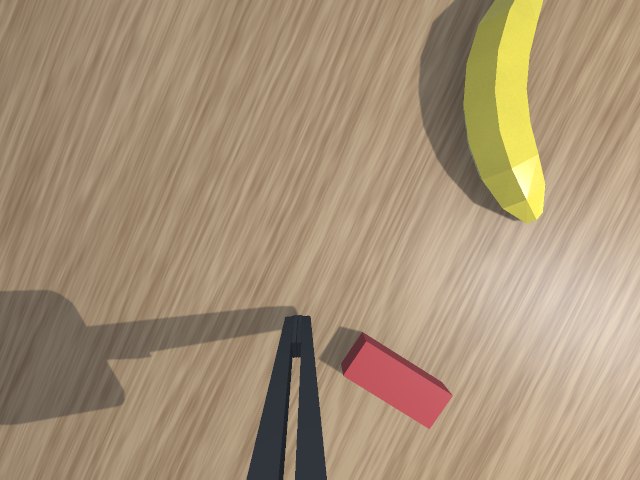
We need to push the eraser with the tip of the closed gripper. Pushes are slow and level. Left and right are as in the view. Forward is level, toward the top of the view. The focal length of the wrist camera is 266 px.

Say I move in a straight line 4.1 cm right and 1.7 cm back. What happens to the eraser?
It slides, and turns clockwise by about 5° (seen from above).

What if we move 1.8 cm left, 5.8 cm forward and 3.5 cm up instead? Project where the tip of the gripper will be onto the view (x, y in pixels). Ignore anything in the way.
(241, 202)

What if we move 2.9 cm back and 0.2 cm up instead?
(298, 379)

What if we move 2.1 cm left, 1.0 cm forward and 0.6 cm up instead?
(255, 307)
